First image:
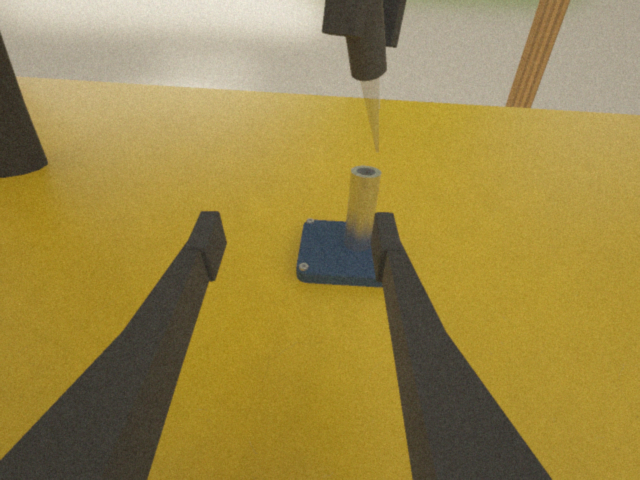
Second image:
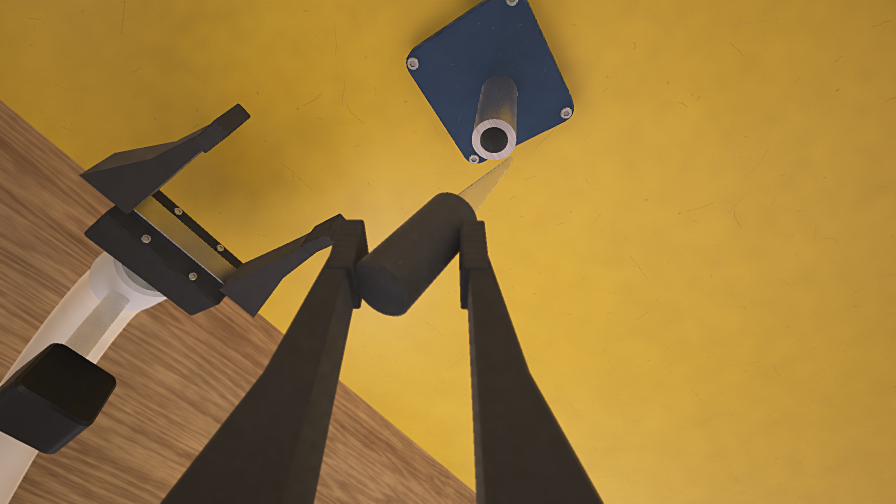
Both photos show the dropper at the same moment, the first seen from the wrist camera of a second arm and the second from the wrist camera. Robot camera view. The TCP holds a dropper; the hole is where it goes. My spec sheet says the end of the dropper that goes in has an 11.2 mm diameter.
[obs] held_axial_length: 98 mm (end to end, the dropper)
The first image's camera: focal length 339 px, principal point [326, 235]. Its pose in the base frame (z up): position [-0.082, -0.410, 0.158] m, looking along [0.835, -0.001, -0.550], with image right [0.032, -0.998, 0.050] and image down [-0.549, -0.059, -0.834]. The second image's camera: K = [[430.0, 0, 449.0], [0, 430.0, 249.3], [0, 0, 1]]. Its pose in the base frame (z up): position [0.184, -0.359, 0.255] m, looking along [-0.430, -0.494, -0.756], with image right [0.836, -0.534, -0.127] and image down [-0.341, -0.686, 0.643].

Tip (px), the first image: [377, 151]
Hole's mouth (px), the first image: [366, 171]
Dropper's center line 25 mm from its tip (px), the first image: [373, 118]
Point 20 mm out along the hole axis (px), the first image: [369, 142]
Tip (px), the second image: [511, 158]
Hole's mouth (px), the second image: [493, 140]
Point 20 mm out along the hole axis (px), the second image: [491, 161]
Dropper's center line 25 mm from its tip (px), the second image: [487, 182]
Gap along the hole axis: 1.21 cm
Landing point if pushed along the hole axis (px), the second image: [512, 146]
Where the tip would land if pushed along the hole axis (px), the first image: [375, 168]

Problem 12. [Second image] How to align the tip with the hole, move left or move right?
Left

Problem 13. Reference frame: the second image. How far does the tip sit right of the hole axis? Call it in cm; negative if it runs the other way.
0.85

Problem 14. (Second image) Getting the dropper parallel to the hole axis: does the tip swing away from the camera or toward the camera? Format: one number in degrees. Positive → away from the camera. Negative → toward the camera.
-3

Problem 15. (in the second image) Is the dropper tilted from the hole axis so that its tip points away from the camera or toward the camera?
Away

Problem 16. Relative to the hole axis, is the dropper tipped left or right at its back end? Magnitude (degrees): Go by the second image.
Left, 22°

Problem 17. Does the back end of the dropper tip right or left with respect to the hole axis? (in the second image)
Left

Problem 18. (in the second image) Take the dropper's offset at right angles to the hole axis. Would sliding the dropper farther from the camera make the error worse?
Yes

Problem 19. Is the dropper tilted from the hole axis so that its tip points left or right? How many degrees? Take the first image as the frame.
Right, 11°

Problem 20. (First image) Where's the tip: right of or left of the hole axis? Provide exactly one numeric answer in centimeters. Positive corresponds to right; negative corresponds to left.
0.59

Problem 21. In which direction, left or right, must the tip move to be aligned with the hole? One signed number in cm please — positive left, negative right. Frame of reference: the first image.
0.59
